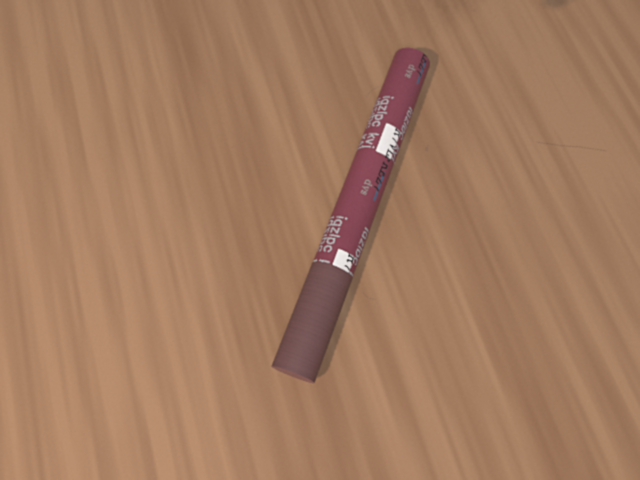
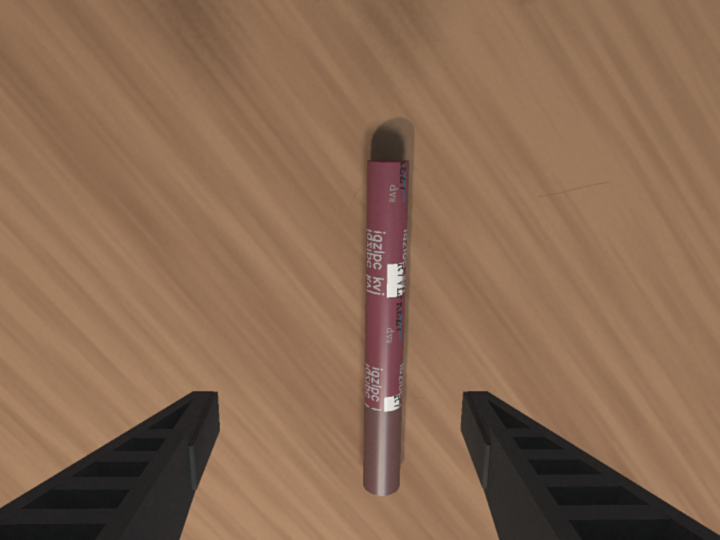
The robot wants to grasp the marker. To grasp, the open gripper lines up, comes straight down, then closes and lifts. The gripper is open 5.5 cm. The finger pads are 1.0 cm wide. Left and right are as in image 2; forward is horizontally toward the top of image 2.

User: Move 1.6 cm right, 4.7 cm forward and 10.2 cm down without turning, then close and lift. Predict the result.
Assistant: It's held firmly, and lifts cleanly.

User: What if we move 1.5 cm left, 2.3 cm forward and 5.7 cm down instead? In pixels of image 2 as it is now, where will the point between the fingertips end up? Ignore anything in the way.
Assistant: [292, 252]
